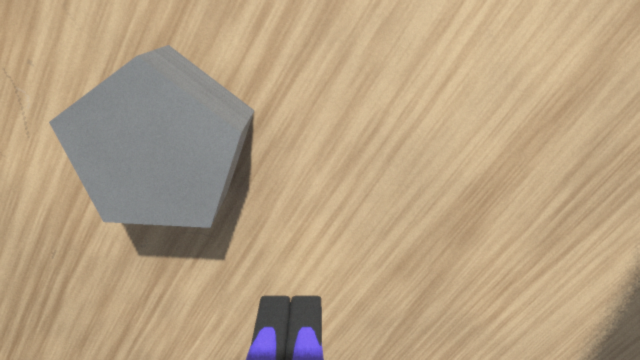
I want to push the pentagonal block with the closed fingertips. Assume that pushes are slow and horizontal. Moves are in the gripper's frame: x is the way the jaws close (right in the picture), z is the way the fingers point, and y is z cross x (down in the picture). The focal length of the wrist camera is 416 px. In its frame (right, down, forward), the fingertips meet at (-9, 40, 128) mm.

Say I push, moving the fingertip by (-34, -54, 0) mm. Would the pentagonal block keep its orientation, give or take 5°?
Yes.

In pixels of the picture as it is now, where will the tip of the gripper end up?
(150, 146)

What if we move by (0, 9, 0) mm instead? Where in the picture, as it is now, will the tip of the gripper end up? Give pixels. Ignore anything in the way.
(292, 334)
